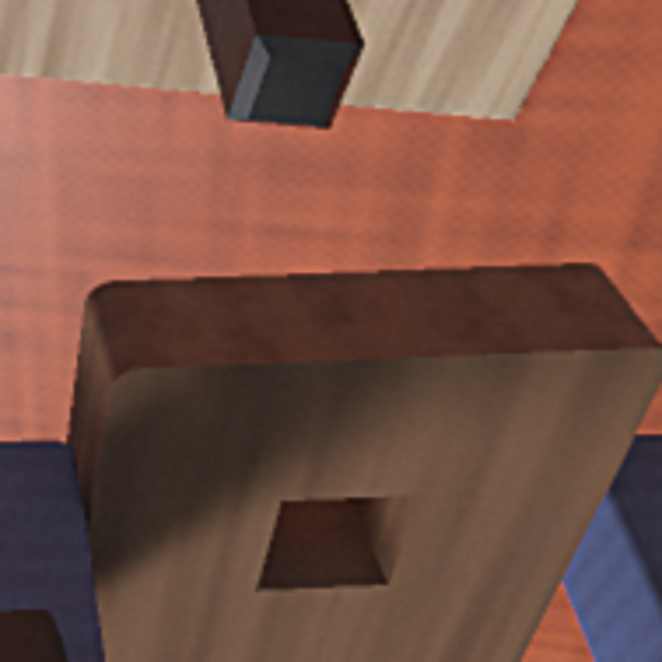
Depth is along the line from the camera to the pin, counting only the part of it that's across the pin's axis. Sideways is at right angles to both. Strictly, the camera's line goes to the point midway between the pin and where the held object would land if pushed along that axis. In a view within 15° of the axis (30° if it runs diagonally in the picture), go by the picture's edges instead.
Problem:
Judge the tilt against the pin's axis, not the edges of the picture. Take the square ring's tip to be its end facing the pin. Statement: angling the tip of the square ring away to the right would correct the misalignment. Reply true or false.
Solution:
true

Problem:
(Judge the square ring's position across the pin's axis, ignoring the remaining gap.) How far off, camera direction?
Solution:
13.4 mm too far from the camera.

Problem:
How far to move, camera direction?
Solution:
13.4 mm toward the camera.

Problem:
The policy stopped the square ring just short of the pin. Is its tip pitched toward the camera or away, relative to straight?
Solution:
Its tip is pitched away from the camera.

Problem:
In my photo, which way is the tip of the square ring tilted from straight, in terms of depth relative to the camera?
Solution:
Away from the camera

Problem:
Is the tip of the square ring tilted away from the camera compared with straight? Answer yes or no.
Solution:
yes

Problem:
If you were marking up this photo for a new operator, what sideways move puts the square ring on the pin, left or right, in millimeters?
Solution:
Right, 7.7 mm

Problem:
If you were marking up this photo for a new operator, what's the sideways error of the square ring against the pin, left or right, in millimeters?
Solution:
Left, 7.7 mm

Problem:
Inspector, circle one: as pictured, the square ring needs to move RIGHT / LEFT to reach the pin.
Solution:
Right

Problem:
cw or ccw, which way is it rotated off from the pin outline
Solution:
ccw

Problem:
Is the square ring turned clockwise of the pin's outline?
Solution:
No.

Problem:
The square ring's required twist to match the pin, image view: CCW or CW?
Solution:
CW
